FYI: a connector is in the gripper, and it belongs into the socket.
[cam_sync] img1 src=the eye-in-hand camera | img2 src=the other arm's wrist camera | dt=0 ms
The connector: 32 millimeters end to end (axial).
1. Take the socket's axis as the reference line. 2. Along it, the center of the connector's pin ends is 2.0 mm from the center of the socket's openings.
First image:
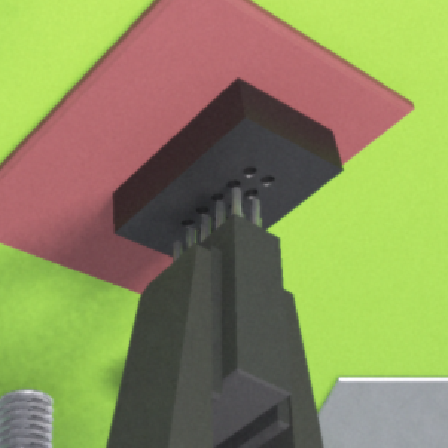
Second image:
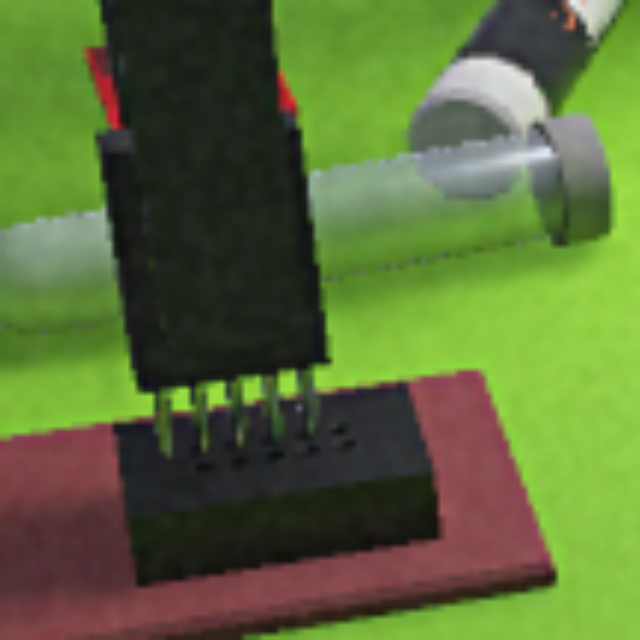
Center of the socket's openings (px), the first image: [227, 202]
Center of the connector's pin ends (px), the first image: [215, 223]
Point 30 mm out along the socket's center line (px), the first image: [255, 392]
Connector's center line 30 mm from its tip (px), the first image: [215, 406]
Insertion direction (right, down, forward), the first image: [-0.11, -0.69, 0.71]
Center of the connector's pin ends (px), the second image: [240, 433]
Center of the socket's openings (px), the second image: [271, 447]
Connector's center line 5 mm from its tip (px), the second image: [233, 387]
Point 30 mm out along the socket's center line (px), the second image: [235, 175]
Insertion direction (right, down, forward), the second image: [0.01, 0.87, 0.50]
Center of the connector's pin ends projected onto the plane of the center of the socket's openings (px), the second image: [242, 451]
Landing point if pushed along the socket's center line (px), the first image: [214, 212]
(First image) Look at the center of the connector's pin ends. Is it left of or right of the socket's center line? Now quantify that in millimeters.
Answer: Left, 2.1 mm
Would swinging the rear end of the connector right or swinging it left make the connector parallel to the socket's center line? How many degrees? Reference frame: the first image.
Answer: Right, 6°
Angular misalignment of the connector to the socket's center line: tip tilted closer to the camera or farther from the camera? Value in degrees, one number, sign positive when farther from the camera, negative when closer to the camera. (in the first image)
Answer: 6
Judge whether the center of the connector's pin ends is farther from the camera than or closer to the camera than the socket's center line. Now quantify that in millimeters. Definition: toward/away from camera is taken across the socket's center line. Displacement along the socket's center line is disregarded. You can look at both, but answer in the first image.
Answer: Farther, 1.9 mm
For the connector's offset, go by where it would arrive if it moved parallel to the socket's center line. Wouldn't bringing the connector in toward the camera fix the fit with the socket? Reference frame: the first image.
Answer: Yes
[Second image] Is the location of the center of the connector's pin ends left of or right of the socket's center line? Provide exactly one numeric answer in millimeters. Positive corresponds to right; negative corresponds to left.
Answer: -2.8
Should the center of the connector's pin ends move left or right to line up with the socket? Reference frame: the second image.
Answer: Right
